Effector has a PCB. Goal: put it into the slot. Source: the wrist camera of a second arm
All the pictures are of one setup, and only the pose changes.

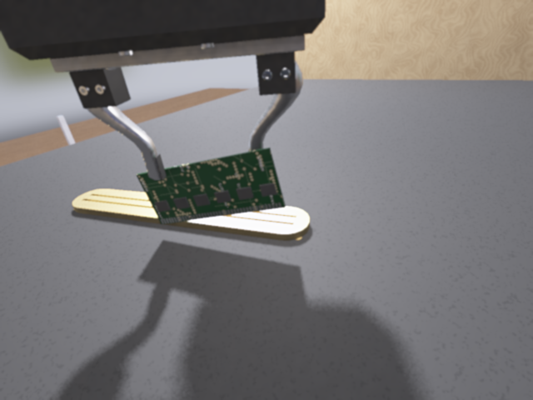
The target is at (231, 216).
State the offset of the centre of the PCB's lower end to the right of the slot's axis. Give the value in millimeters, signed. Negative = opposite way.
-7.7
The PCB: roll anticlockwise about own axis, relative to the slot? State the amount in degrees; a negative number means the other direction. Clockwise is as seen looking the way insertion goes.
6.9
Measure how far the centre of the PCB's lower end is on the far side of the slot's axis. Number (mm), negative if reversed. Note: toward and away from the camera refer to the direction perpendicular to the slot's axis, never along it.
-12.3
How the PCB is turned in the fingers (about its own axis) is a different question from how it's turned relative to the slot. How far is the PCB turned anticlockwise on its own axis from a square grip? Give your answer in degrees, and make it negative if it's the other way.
-7.6
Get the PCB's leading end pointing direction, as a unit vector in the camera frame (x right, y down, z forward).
[0.26, 0.86, 0.43]

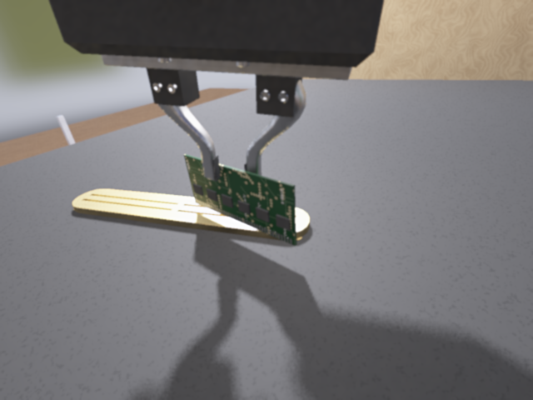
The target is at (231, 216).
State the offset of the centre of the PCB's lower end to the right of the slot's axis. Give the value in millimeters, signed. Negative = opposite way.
4.3
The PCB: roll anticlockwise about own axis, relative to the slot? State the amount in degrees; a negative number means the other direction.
-21.4
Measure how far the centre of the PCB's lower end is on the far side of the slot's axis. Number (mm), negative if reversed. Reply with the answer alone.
-15.2
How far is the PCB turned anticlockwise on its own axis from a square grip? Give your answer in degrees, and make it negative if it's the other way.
-21.5
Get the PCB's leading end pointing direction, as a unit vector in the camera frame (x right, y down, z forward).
[0.08, 0.86, 0.50]
